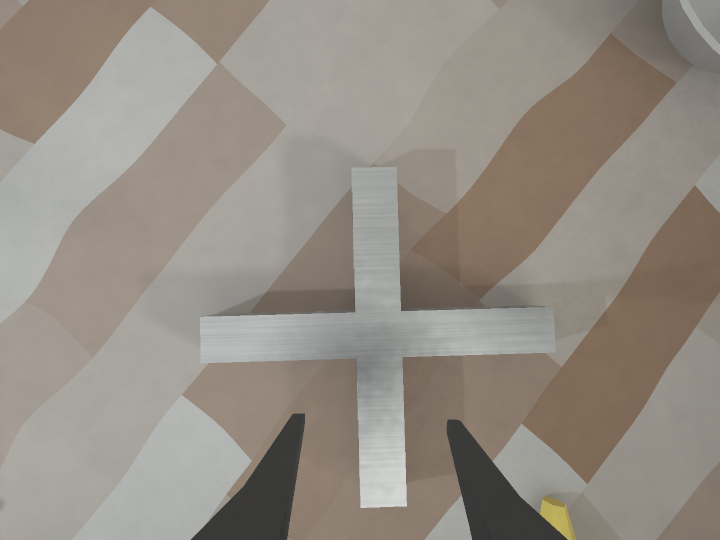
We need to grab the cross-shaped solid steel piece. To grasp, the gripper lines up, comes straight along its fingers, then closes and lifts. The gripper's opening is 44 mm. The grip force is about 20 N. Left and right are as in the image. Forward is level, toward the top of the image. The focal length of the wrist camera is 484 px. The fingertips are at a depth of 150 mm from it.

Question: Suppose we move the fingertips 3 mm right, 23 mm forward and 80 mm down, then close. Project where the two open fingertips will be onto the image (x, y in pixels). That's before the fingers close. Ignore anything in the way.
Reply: [327, 324] and [419, 328]

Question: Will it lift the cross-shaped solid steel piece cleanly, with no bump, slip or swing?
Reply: No.

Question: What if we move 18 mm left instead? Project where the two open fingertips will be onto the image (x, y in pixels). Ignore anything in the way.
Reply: [245, 419] and [388, 424]

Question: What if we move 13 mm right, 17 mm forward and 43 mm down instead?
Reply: [347, 347] and [457, 352]

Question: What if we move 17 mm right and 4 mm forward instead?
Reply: [360, 406] and [501, 411]

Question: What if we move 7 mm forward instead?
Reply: [305, 397] and [446, 403]

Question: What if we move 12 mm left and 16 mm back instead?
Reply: [265, 470] and [408, 476]

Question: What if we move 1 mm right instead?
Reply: [307, 418] and [449, 424]

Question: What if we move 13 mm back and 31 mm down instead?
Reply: [312, 431] and [430, 436]
